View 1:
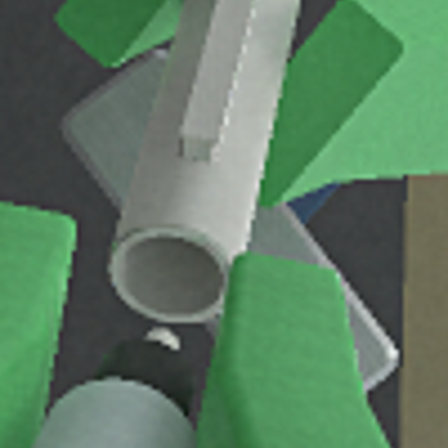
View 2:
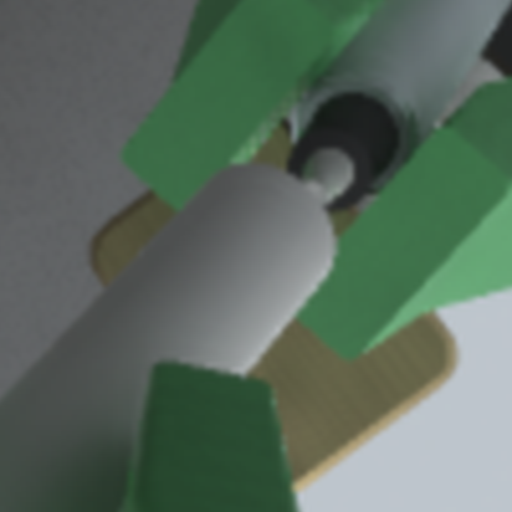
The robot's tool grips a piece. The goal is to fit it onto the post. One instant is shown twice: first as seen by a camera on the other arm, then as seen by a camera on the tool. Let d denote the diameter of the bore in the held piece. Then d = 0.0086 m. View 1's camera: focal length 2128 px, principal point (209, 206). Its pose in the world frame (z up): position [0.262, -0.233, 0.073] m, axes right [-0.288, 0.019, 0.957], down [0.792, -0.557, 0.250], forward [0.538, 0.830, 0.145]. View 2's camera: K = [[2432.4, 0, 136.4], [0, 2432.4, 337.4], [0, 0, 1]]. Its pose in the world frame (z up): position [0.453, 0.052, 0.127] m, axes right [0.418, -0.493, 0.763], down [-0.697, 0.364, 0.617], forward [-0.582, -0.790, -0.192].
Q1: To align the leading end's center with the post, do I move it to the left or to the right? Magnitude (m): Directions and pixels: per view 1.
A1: Right, 0.0011 m

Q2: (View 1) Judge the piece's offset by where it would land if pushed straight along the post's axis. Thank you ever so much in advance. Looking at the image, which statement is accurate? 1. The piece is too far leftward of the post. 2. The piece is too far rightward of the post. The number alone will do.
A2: 1

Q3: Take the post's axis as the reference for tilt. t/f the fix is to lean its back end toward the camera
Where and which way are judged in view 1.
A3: false

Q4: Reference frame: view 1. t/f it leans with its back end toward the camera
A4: true

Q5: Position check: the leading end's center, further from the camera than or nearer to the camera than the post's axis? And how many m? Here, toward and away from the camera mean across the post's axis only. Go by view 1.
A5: Further, 0.0030 m

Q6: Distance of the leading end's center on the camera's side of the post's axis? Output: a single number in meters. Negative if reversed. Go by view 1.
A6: -0.0030

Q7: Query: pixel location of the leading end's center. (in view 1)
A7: (171, 276)

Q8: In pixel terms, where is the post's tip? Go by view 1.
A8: (161, 342)

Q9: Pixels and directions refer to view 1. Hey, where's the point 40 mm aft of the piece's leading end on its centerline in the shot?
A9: (241, 5)

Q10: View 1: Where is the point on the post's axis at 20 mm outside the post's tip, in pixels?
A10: (202, 235)

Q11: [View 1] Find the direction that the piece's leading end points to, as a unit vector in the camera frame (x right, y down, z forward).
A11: [-0.15, 0.62, -0.77]

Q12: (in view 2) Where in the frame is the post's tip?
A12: (312, 195)

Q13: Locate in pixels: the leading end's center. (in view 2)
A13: (267, 228)

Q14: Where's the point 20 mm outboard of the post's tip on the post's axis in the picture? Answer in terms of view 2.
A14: (250, 283)

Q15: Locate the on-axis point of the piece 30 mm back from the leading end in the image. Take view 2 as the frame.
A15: (63, 458)

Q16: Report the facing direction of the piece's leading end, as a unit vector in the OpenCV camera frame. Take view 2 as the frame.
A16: [0.46, -0.51, 0.73]

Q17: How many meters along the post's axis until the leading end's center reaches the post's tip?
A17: 0.0170 m

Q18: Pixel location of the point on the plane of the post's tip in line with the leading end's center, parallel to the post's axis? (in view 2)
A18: (318, 157)

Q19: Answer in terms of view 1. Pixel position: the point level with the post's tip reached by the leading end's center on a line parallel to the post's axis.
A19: (134, 370)

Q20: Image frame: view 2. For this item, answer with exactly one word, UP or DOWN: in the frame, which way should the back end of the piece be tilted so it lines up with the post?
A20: UP
